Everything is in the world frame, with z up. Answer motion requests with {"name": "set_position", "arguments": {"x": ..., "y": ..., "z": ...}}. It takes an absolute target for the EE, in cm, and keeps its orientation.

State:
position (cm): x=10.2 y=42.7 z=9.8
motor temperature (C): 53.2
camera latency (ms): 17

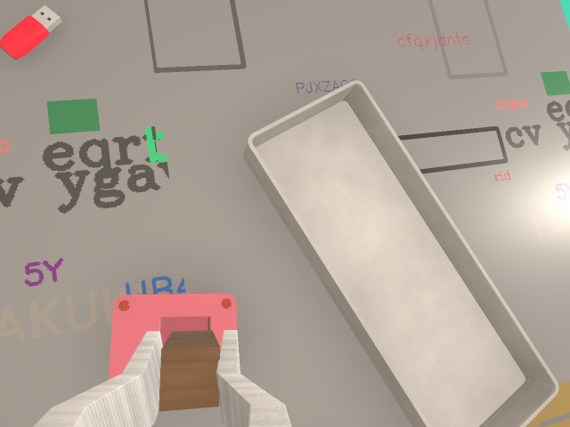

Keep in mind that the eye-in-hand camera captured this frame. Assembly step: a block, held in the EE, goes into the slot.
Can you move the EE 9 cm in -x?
{"name": "set_position", "arguments": {"x": 1.2, "y": 42.7, "z": 9.8}}
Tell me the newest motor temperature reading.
53.2 C
